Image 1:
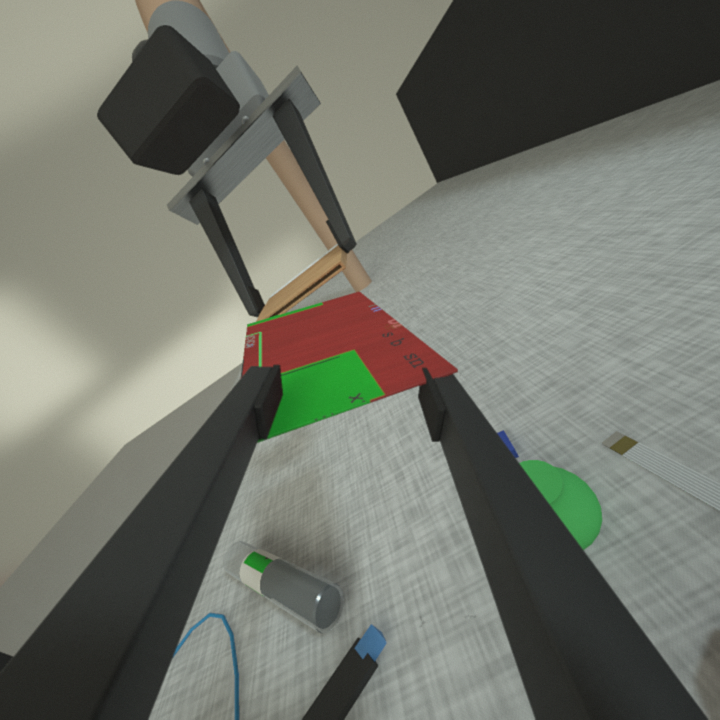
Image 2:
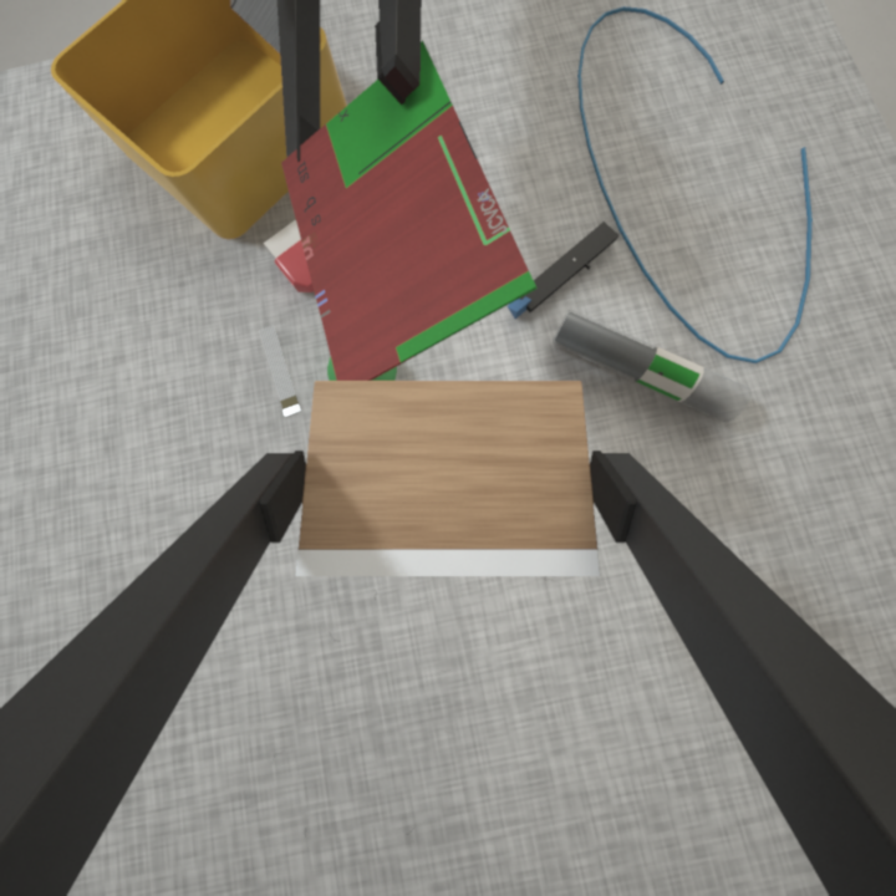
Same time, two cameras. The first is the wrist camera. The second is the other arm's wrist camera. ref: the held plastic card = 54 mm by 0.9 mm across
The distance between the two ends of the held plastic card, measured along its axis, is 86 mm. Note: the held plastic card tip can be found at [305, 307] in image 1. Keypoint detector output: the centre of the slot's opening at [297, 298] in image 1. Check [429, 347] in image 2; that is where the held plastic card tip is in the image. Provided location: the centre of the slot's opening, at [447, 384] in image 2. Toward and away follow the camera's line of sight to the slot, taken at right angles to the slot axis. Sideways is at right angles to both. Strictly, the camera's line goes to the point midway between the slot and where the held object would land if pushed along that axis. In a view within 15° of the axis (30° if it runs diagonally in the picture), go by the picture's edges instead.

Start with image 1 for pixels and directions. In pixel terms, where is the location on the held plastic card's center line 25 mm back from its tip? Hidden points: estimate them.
[312, 324]

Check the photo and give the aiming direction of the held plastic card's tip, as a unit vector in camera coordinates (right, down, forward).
[-0.28, -0.41, 0.87]

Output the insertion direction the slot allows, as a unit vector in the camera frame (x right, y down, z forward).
[-0.01, -0.56, 0.83]

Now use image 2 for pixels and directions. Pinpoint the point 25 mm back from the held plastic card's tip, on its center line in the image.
[401, 265]

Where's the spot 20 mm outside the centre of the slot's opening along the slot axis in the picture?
[447, 305]

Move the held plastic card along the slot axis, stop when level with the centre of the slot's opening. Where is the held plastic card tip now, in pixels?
[429, 390]

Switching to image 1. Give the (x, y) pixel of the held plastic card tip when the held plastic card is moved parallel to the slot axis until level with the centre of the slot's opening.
[308, 298]

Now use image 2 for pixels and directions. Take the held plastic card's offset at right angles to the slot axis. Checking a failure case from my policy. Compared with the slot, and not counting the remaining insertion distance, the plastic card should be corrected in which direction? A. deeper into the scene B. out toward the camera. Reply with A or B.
B

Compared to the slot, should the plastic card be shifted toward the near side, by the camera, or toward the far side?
Toward the near side, 3 mm.

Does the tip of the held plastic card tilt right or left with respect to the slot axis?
right

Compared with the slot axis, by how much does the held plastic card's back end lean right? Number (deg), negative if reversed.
-17

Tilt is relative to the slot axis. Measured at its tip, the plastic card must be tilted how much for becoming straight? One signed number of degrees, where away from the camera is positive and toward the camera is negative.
+3°

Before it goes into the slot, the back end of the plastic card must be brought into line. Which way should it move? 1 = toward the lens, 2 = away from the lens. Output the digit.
1

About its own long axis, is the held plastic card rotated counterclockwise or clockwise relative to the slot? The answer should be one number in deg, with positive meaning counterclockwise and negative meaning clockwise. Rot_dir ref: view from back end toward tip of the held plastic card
-25

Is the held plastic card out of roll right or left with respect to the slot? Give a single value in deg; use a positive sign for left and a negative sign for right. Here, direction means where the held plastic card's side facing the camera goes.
25

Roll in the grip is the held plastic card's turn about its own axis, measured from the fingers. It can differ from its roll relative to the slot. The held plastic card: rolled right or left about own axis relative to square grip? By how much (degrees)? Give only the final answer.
right, 14°

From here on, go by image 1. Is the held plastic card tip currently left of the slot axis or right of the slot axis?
right

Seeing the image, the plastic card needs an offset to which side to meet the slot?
The left

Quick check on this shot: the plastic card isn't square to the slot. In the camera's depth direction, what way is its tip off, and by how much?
Away from the camera, 14°

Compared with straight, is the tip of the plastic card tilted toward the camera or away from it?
The tip is tilted 14° away from the camera.

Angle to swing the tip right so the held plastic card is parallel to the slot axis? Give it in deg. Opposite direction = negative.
11

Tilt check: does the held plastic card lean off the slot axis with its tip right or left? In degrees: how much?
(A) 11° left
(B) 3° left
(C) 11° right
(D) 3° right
A
